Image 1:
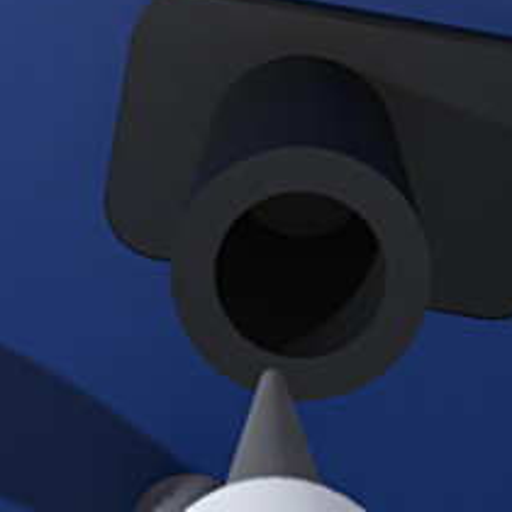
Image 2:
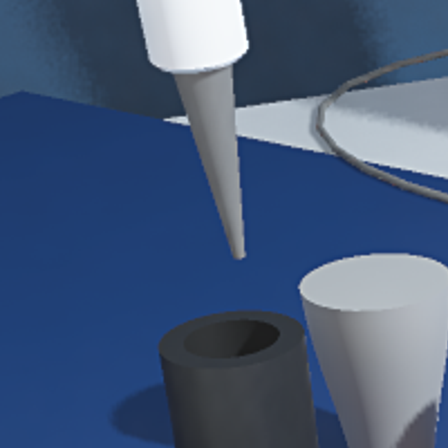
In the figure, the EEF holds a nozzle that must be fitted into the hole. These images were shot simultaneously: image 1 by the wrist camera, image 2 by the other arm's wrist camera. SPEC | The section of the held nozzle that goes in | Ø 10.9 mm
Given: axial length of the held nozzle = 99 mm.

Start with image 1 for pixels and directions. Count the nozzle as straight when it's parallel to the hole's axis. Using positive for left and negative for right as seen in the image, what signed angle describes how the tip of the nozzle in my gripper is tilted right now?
2°

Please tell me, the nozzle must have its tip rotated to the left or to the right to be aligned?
To the right.

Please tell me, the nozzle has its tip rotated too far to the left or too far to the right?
Too far to the left.

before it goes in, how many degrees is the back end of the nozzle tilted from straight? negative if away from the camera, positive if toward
+5°

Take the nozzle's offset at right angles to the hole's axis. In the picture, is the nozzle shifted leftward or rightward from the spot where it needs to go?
It's shifted leftward.

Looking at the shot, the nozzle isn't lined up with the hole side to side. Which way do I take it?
Right

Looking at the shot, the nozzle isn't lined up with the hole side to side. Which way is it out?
Left

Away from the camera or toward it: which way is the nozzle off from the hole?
away

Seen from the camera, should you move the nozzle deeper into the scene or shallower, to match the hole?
Shallower

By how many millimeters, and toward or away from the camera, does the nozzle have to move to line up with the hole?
4.8 mm toward the camera.
